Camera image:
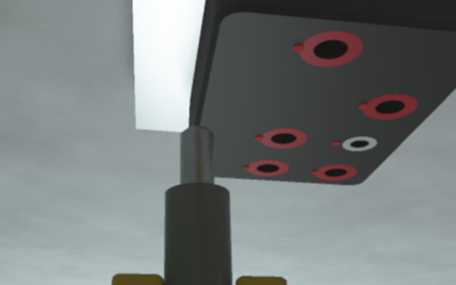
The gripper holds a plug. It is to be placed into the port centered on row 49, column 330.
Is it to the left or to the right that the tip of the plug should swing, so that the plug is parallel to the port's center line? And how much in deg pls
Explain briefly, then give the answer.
Tip at (196, 130)
20 mm back along its center line: (198, 249)
If it were straight, that would be at (192, 249)
The difference has a component of 5.3 px to the right
At about 6.55 px/mm, that's 5.3 / 6.55 = 0.8 mm
Its back end leans asin(0.8 / 20) = 2° that way, so its tip points to the left
So: 2° right
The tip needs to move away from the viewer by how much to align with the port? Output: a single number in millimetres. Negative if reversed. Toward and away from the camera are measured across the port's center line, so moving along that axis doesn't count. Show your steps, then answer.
Tip at (196, 130), port at (330, 49)
Gap along the axis ≈ 17.9 mm
Pushed straight in, it lands at (200, 38)
Its miss has a component of 15.6 px toward the viewer
Scale that way ≈ 3.29 px/mm
Offset = 15.6 / 3.29 = 4.7 mm
So: 4.7
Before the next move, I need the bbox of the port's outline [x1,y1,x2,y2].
[313, 39, 348, 59]
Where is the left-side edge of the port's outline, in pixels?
(313, 50)
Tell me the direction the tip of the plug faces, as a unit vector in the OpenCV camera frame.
[-0.02, -0.94, 0.35]
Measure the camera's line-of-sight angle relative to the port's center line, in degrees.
57
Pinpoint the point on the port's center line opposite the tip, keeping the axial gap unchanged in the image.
(335, 140)
